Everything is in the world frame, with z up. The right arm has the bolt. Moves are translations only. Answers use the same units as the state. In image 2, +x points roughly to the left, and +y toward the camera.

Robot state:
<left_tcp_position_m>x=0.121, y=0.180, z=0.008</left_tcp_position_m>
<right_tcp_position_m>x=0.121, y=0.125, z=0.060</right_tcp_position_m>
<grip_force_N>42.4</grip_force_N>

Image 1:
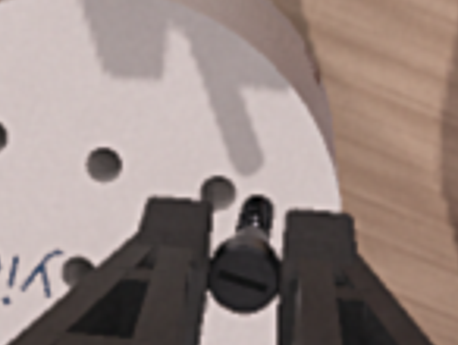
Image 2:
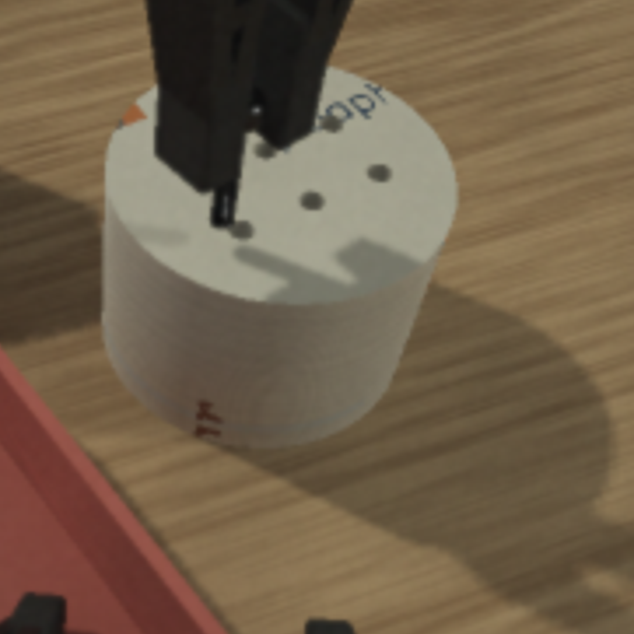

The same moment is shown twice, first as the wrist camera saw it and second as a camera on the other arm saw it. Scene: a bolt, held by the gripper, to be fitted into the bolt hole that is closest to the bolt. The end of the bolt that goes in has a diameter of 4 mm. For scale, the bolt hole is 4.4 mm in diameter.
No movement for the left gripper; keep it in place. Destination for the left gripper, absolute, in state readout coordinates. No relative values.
x=0.121, y=0.180, z=0.008
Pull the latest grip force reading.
42.4 N
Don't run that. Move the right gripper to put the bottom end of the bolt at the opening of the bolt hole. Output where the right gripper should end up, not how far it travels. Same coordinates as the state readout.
x=0.117, y=0.122, z=0.056
